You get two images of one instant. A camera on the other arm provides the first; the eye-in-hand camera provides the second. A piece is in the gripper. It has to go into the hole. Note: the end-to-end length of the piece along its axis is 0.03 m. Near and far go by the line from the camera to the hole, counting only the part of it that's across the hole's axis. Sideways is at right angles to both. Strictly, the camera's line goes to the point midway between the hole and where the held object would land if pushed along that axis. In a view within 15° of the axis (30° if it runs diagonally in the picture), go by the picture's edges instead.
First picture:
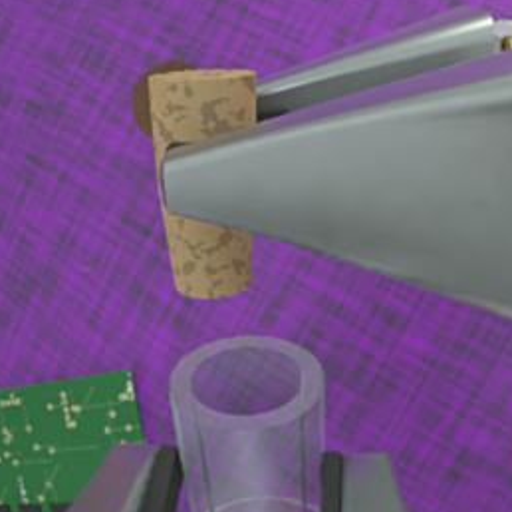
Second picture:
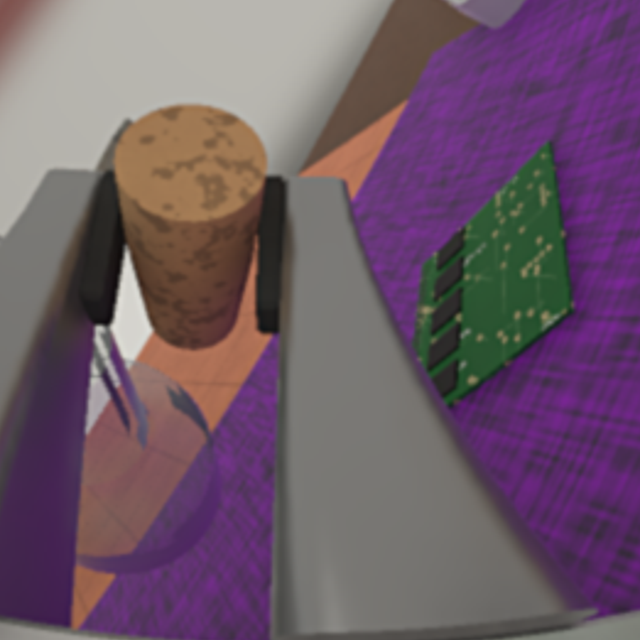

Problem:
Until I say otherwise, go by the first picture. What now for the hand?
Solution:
Swing the piece's tail end 5 degrees towards the camera, pivoting on its tip. Shift the piece 3.3 mm right and 19.6 mm towards the camera. Then slide it straight in.
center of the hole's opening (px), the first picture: [246, 378]
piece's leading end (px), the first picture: [213, 282]
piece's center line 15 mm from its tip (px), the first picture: [206, 181]
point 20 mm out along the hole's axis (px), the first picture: [236, 227]
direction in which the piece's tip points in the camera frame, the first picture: [0.00, 0.94, 0.33]
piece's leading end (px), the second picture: [192, 310]
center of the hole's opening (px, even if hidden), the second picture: [36, 342]
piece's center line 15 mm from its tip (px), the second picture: [191, 244]
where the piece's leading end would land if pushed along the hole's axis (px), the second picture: [194, 321]
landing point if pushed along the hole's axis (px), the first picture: [215, 300]
